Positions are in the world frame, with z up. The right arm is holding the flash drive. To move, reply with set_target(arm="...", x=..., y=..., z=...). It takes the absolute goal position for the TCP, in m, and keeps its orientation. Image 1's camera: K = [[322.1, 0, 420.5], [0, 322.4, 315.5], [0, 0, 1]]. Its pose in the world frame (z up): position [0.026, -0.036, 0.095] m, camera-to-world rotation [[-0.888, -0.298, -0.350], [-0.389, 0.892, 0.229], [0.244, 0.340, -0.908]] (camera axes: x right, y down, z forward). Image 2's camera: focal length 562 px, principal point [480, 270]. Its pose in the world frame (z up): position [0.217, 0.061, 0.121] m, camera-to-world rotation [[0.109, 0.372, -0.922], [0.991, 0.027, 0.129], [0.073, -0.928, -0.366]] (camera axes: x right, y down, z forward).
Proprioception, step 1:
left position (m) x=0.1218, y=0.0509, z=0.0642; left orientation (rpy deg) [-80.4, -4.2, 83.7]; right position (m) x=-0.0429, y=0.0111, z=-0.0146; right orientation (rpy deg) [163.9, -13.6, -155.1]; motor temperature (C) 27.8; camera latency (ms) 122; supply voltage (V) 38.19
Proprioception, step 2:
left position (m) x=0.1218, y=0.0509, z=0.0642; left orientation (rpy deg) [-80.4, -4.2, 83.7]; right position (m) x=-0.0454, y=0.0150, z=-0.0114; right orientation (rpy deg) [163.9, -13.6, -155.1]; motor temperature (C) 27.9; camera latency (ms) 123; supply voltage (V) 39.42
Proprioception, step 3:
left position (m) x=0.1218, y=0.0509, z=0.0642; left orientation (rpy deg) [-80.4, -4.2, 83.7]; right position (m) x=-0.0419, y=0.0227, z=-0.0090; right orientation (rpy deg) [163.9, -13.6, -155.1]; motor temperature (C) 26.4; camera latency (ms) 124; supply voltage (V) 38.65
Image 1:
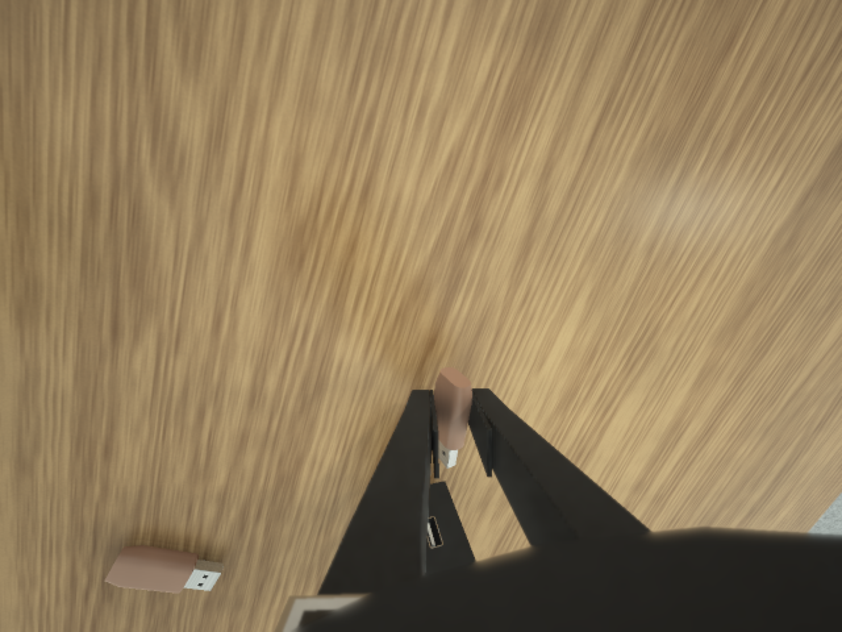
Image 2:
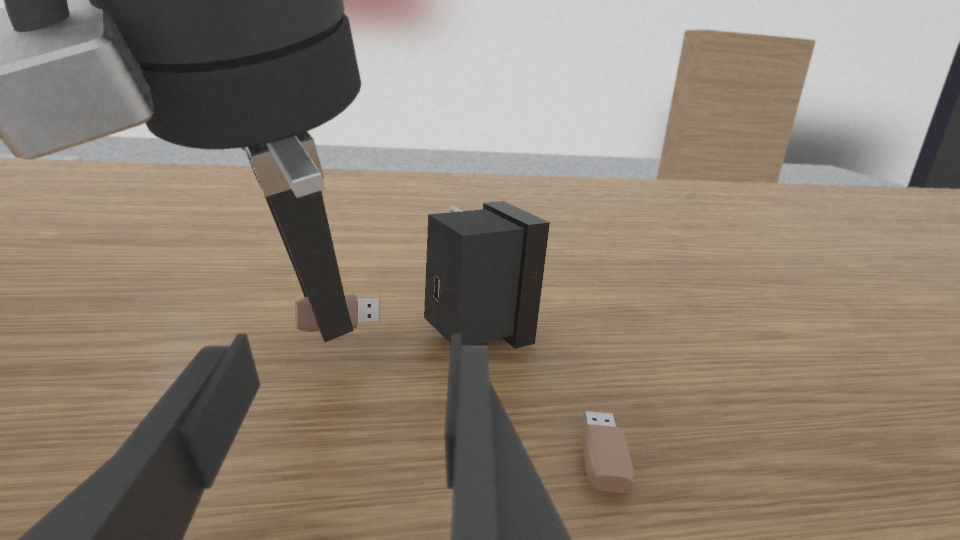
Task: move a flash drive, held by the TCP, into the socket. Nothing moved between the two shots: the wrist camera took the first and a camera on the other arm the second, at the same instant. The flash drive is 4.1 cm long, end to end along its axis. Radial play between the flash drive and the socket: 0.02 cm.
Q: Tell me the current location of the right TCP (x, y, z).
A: x=-0.0419, y=0.0227, z=-0.0090

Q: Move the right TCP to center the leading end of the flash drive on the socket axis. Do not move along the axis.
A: set_target(arm="right", x=-0.0346, y=0.0261, z=0.0016)

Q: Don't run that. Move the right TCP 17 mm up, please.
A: set_target(arm="right", x=-0.0419, y=0.0227, z=0.0080)
